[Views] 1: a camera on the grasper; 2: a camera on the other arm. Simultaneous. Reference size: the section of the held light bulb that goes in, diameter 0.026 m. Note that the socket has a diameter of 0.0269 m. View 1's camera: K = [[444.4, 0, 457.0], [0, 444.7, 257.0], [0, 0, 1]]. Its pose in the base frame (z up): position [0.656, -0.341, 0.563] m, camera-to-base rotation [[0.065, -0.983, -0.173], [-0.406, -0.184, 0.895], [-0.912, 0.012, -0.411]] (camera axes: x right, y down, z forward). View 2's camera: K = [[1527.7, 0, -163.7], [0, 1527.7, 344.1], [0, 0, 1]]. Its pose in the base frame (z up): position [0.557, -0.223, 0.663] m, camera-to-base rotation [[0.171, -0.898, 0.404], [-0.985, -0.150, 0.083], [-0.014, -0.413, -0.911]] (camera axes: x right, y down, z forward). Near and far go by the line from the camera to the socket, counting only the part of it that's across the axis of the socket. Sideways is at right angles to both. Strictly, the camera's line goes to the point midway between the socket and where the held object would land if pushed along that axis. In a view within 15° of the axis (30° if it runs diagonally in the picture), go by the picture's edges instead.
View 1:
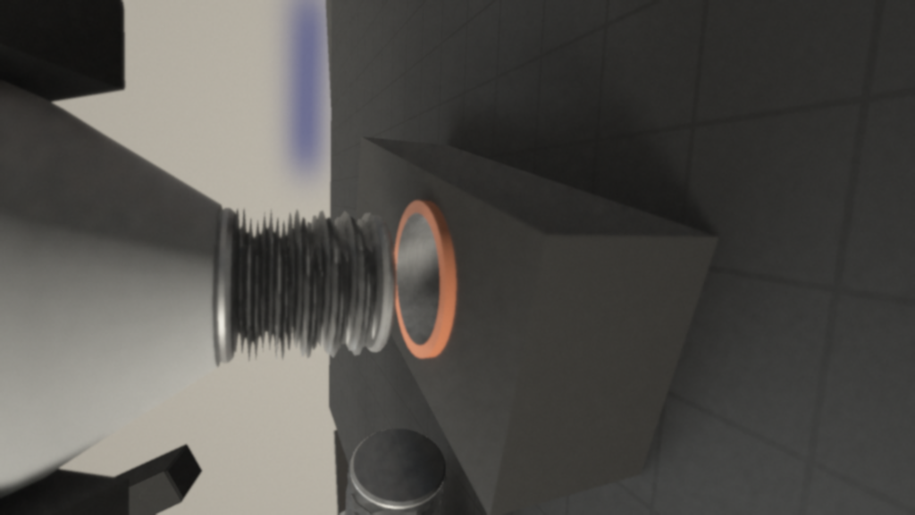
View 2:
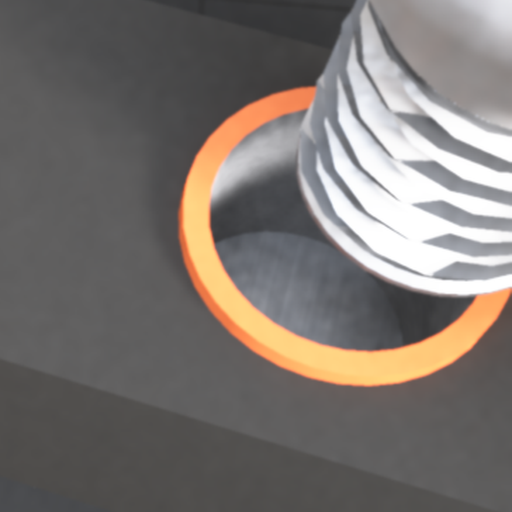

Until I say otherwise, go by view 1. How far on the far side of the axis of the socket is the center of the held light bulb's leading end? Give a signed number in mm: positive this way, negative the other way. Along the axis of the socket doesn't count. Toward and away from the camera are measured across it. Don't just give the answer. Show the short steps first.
View 1: leading end at [378, 282], socket at [415, 278]
View 2: leading end at [433, 178], socket at [349, 224]
Let g be the gap along the axis, d the offset away from view 1's camera, and s the offset downward in view 1
s ≈ 0.5 mm
In view 1 it looks 6.8 mm out along the axis: 0.95 g + 0.32 d = 6.8
In view 2 it looks 4.3 mm across the axis (right is positive): -0.79 d + 0.61 s = 4.3
Solving: g = 8.9 mm, d = -5.1 mm
=> -5.1

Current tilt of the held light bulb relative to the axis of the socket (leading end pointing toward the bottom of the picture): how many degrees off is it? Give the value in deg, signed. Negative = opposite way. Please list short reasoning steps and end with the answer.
Leading end at [378, 282]
50 mm back along its center line: [26, 287]
If it were straight, that would be at [25, 295]
The difference has a component of 8.2 px toward the top of the picture
At about 7.18 px/mm, that's 8.2 / 7.18 = 1.1 mm
Its tail end leans asin(1.1 / 50) = 1° that way, so its leading end points toward the bottom of the picture
=> +1

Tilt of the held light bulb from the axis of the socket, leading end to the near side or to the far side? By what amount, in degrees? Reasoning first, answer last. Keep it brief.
If it were straight, the held light bulb would be seen about 76° from end-on
It's seen about 76° from end-on
Its tail end leans 76 - 76 = 0°
=> 0°

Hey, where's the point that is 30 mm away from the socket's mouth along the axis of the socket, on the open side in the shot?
[253, 284]

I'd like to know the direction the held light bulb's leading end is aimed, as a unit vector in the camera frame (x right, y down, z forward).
[0.91, 0.01, 0.41]

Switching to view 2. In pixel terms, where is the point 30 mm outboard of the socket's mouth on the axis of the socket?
[460, 39]

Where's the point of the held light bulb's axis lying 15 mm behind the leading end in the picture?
[494, 81]

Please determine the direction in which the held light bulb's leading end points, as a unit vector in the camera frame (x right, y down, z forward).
[0.02, 0.43, 0.90]

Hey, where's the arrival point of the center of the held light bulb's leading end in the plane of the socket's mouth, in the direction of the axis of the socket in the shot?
[401, 225]

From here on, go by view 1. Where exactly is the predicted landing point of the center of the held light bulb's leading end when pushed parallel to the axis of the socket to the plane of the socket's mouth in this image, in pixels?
[423, 281]
